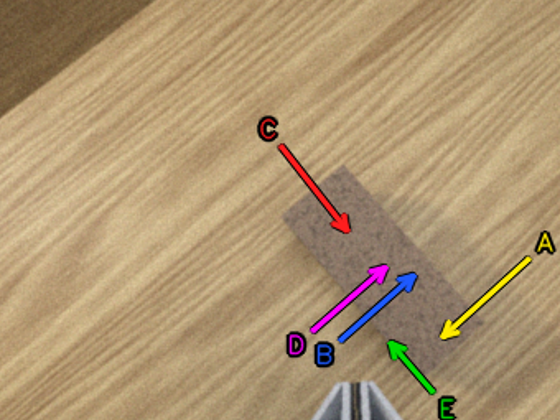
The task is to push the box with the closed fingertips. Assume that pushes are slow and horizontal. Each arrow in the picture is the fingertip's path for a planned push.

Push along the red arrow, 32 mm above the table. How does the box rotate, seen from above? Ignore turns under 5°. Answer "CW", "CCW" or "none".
none
